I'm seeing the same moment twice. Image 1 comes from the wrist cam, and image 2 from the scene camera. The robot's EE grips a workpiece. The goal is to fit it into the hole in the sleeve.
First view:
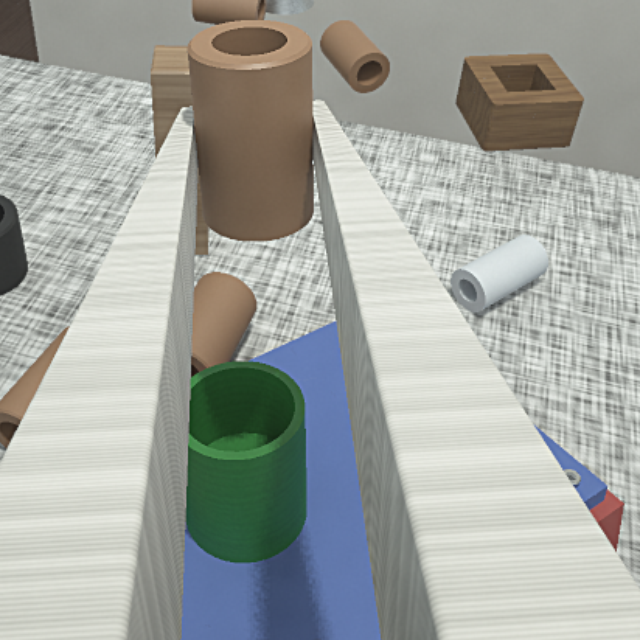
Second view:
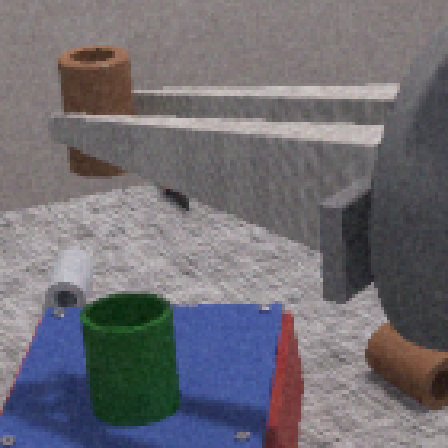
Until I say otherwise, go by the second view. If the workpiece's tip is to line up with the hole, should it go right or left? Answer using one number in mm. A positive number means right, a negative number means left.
1

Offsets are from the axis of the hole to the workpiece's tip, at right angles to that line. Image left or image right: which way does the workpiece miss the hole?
Image left

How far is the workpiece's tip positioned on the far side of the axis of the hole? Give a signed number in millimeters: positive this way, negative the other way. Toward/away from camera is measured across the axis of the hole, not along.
9

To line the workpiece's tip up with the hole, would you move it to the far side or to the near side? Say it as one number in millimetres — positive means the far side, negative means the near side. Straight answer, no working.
-9

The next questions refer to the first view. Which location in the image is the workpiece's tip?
[258, 210]

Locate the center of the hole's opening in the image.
[238, 407]

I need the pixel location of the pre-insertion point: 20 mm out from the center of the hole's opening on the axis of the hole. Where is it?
[231, 327]

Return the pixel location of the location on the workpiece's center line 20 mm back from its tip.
[252, 105]

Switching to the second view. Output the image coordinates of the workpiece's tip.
[105, 165]

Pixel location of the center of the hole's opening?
[126, 311]

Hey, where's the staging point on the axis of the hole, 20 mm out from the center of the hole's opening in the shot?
[118, 246]

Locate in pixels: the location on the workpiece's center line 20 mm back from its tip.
[97, 94]

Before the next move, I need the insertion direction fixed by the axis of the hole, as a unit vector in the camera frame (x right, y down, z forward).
[0.03, 0.87, 0.48]

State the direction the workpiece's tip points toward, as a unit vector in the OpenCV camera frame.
[0.03, 0.87, 0.48]

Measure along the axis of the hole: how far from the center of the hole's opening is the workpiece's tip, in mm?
41 mm

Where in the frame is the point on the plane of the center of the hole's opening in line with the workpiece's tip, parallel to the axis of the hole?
[120, 299]

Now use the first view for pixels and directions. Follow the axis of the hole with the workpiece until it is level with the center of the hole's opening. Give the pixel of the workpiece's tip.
[267, 381]
